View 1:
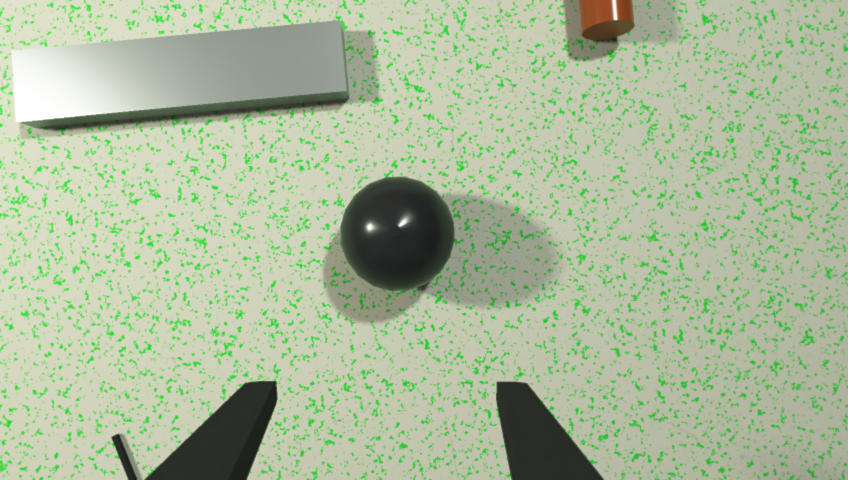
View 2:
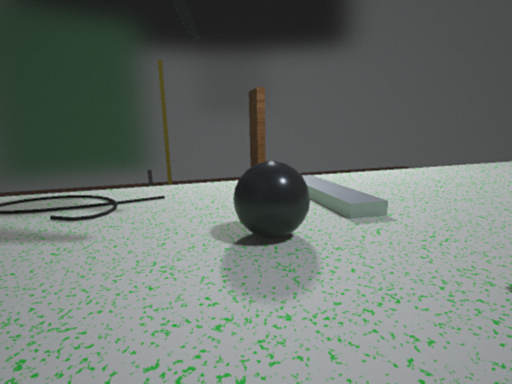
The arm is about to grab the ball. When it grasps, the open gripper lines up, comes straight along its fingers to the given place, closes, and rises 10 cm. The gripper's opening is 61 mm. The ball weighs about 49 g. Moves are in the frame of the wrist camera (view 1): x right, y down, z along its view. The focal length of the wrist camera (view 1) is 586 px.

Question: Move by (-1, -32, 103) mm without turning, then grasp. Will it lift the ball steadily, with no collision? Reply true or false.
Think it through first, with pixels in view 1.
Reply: Open fingertips: (332, 261) and (466, 262)
Their height above the table: 38 mm
Way in: clear.
The fingers overlap it by 11 mm from their tips.
They meet a corner or a slope.
That's too steep for friction to hold.
Answer: false
